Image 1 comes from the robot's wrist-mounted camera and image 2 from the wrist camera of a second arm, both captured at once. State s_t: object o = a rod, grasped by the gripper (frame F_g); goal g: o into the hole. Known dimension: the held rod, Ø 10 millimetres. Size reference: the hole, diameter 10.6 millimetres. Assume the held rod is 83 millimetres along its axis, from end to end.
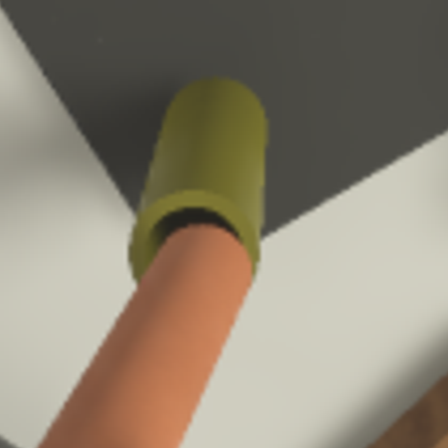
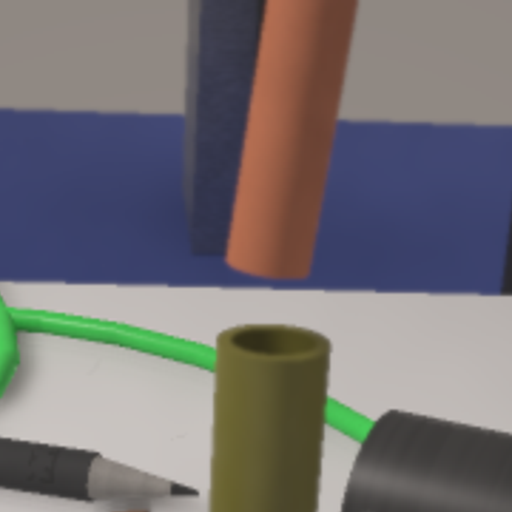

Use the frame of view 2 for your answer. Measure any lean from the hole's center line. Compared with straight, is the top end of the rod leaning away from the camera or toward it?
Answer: Away

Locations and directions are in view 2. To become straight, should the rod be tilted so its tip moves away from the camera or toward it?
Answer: It should be tilted so its tip moves away from the camera.

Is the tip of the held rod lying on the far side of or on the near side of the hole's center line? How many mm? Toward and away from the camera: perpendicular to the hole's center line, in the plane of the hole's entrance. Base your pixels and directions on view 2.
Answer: Near side, 1.1 mm

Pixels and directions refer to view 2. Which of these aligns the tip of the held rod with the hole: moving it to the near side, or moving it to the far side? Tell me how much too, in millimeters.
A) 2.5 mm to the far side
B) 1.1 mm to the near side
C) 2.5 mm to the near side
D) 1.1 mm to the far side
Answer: D

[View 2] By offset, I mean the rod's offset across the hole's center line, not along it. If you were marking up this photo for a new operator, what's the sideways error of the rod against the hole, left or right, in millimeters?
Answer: Left, 1.3 mm

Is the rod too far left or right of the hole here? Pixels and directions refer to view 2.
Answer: left

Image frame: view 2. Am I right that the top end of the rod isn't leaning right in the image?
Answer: No

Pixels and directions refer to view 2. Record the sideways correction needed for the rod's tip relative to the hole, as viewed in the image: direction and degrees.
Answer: Right, 6°
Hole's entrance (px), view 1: [193, 254]
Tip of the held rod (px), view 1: [203, 272]
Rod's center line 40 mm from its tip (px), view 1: [128, 415]
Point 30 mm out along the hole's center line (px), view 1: [178, 345]
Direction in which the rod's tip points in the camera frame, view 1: [0.20, -0.42, 0.88]
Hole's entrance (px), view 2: [273, 341]
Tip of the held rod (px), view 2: [267, 266]
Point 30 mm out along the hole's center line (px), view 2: [290, 83]
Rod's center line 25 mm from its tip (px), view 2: [305, 44]
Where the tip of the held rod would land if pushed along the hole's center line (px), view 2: [263, 343]
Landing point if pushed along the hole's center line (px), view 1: [207, 247]

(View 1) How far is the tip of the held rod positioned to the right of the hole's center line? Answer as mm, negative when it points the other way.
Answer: 1.3
